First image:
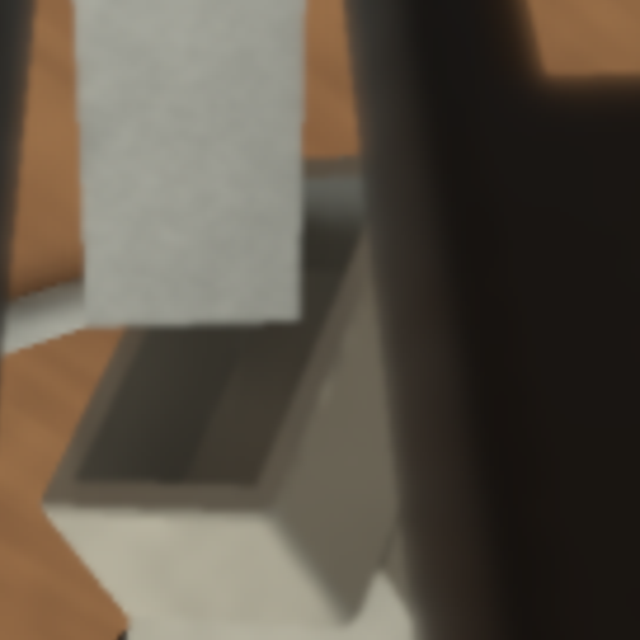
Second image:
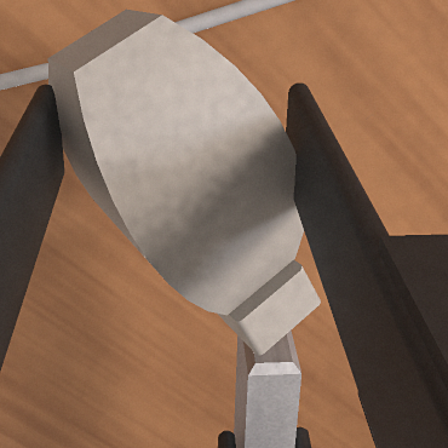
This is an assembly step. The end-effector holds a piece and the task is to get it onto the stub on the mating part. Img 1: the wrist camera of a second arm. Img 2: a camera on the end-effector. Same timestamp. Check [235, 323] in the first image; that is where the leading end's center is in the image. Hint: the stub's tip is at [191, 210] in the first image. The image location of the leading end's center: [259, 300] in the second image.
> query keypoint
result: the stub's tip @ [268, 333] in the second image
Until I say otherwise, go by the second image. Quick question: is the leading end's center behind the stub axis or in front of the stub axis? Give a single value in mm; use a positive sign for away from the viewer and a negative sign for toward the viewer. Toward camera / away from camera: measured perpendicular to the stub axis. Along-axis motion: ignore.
-0.3

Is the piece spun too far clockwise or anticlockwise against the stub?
anticlockwise

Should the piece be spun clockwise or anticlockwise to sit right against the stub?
clockwise

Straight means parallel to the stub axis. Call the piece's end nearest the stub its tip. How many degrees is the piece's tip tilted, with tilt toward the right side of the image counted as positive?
26°

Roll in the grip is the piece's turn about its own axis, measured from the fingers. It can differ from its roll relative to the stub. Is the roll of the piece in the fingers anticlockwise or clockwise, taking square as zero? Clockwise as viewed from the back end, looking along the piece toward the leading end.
anticlockwise

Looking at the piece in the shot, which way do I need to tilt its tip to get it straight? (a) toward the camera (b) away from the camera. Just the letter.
a
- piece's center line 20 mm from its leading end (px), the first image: [386, 537]
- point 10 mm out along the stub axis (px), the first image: [193, 342]
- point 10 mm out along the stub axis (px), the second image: [271, 295]
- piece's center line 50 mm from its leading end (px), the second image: [140, 102]
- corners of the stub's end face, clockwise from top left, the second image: [246, 307], [280, 306], [292, 361], [255, 363]
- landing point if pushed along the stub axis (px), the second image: [257, 333]
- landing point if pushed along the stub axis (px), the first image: [236, 208]
